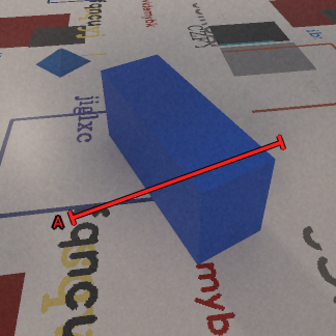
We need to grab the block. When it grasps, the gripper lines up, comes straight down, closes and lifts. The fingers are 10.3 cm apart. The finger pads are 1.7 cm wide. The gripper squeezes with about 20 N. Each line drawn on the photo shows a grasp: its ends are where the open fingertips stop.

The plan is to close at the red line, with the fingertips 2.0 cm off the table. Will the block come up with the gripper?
Yes.
